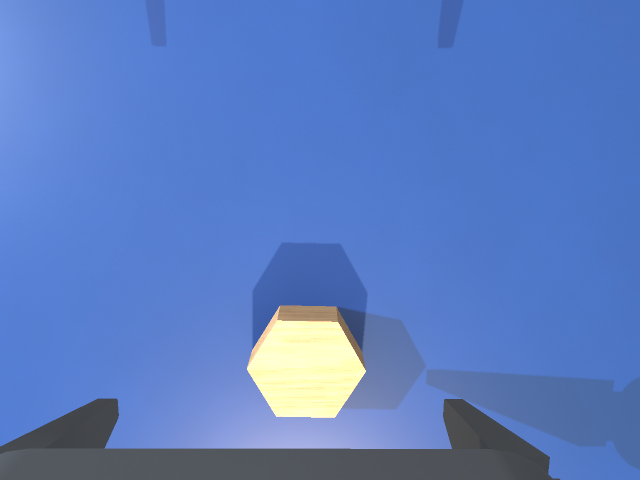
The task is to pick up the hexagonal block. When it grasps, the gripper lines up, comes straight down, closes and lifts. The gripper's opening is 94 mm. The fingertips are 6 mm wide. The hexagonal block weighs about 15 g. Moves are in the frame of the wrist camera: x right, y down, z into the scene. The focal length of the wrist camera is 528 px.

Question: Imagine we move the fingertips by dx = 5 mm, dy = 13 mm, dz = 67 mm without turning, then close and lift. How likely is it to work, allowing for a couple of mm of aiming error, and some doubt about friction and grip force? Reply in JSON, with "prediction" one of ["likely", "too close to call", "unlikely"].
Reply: {"prediction": "too close to call"}

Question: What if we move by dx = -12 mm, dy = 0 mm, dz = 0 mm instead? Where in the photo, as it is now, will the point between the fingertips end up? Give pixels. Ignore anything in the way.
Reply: (241, 407)

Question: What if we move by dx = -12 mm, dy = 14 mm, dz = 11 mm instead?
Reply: (244, 442)

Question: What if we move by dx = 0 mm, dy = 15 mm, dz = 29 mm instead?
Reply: (287, 423)
